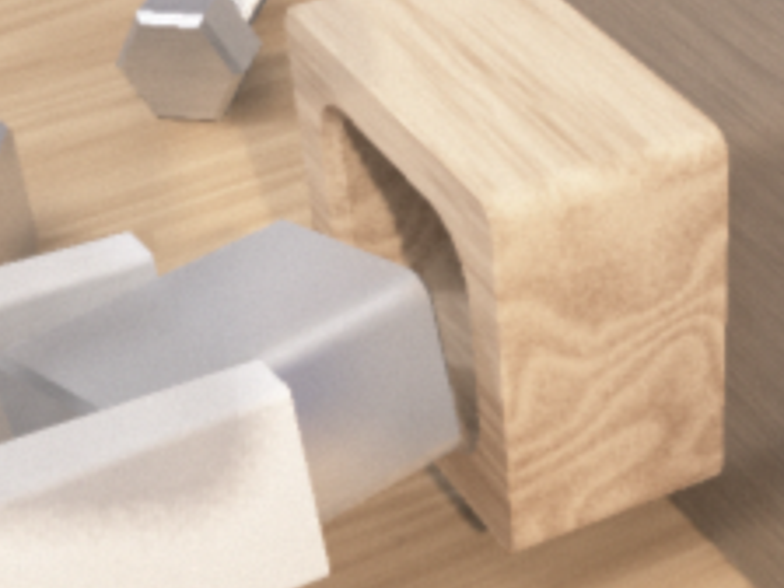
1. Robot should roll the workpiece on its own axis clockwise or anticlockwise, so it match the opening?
clockwise
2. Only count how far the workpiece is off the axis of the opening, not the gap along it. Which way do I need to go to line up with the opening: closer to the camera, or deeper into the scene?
Deeper into the scene.
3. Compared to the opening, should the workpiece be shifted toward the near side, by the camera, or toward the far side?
Toward the far side, 5.3 mm.
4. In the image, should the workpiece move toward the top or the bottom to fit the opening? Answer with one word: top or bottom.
top
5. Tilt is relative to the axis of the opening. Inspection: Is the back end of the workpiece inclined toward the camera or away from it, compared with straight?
The back end is inclined 11° toward the camera.
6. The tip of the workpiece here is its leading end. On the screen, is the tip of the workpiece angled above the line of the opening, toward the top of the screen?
Yes
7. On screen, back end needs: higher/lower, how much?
Higher, 8°
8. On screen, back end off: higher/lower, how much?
Lower, 8°
